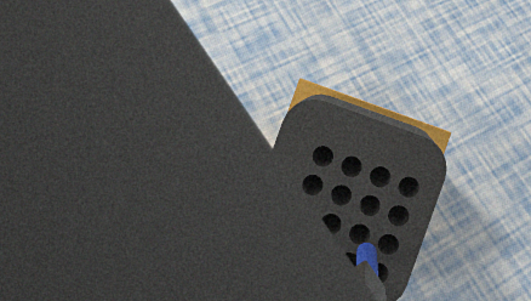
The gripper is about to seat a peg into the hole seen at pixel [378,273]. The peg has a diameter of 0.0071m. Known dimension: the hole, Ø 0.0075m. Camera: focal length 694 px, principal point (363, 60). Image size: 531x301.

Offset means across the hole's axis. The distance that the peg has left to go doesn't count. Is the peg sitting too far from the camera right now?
No

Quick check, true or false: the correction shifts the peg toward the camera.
False

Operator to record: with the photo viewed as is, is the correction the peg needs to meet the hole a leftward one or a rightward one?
Rightward

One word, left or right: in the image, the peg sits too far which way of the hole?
left

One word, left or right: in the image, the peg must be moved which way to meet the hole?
right
